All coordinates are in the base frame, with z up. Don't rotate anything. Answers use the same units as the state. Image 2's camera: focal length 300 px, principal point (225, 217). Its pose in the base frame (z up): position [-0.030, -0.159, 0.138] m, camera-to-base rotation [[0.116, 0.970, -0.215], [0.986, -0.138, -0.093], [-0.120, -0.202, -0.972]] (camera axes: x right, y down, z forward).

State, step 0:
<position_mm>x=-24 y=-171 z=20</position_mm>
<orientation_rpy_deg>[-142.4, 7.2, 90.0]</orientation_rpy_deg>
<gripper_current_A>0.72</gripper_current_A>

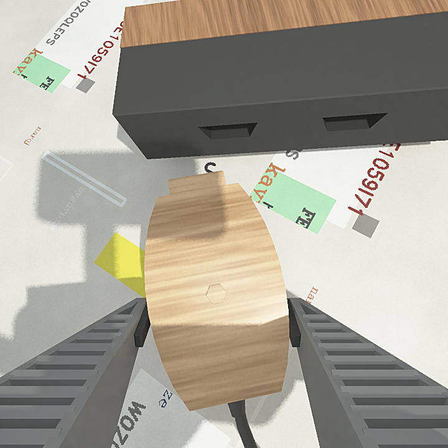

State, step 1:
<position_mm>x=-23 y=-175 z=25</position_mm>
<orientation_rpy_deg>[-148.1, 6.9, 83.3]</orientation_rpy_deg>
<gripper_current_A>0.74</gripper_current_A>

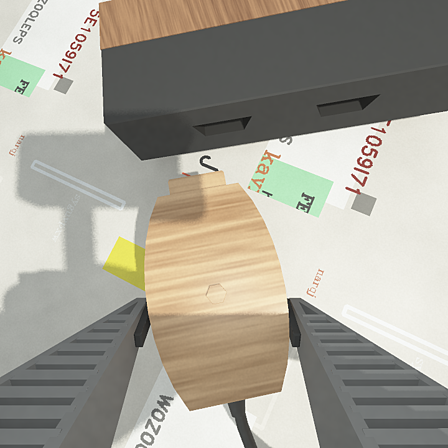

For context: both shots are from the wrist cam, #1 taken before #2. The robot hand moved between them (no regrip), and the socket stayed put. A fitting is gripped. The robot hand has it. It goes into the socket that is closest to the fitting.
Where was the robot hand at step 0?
x=-24 y=-171 z=20
